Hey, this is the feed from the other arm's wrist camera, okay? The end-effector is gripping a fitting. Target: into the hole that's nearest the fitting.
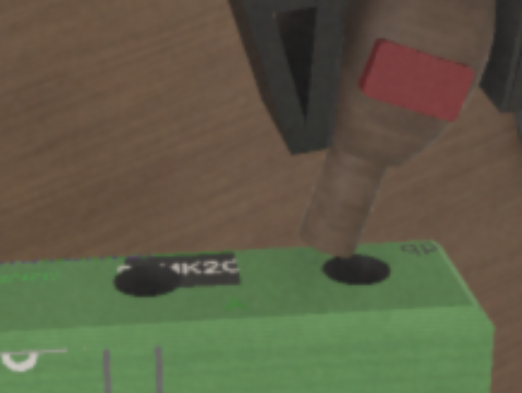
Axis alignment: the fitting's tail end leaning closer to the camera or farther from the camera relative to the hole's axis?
farther
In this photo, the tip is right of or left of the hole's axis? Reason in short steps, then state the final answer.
Tip at (325, 243), hole at (356, 269)
Gap along the axis ≈ 3.9 mm
Pushed straight in, it lands at (325, 273)
Its miss has a component of 31.3 px left
Scale that way ≈ 8.41 px/mm
Offset = 31.3 / 8.41 = 3.7 mm
=> left
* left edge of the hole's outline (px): (322, 267)
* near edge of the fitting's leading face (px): (326, 254)
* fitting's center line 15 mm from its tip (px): (369, 127)
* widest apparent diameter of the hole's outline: 69 px
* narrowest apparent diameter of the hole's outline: 31 px
